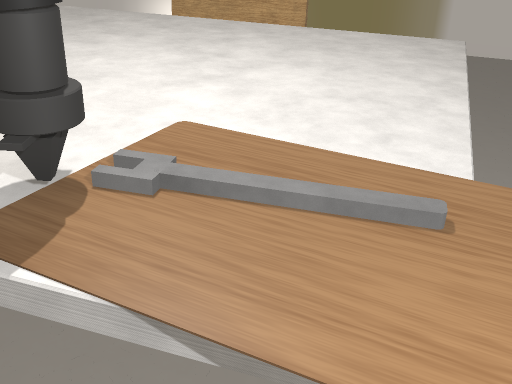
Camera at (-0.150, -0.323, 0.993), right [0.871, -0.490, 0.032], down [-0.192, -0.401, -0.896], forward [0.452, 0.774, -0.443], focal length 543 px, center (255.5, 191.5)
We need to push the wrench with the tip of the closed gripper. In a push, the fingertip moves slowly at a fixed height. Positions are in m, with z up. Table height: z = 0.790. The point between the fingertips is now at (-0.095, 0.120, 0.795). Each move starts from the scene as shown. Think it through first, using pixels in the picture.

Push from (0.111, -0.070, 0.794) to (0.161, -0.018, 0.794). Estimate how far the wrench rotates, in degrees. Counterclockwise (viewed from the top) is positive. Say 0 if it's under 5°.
Center of mass: (249, 187)
Path: (387, 228) to (391, 187)
Looking along the push, its line passes 0.114 m right of the center of mass.
Pushing on the right turns it counterclockwise.
Answer: 20

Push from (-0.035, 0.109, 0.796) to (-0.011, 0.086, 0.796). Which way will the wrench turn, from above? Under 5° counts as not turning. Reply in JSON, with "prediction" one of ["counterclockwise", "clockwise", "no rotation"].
Center of mass: (249, 187)
Path: (120, 170) to (156, 175)
The line of the push goes through the center of mass.
That leaves almost no lever to turn it.
Answer: {"prediction": "no rotation"}
